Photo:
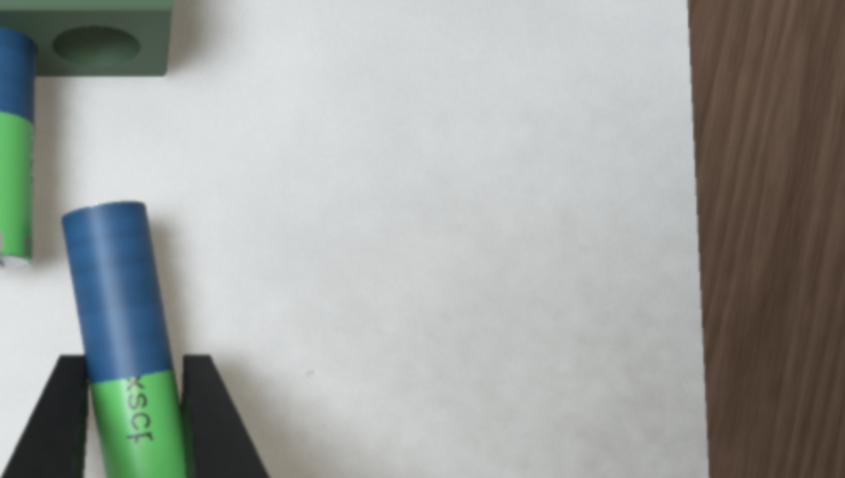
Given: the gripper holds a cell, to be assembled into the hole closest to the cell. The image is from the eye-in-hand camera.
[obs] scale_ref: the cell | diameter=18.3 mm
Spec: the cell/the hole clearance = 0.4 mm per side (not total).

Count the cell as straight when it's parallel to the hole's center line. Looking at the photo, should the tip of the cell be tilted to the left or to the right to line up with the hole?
To the right.

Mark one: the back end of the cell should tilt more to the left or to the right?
left

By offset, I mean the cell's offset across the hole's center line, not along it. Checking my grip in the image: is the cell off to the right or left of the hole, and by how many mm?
Right, 2 mm

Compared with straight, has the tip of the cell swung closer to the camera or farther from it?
closer

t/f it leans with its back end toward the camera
false

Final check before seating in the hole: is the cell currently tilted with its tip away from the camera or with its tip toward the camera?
It is tilted with its tip 4° toward the camera.
